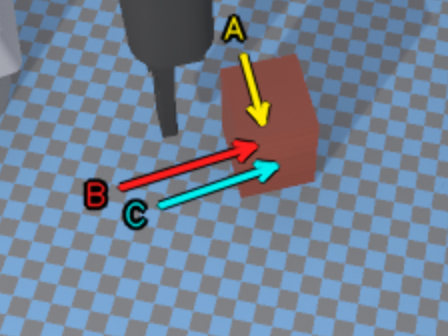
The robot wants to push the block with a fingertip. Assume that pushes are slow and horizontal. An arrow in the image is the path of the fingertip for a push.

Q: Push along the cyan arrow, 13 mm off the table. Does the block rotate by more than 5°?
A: Yes.
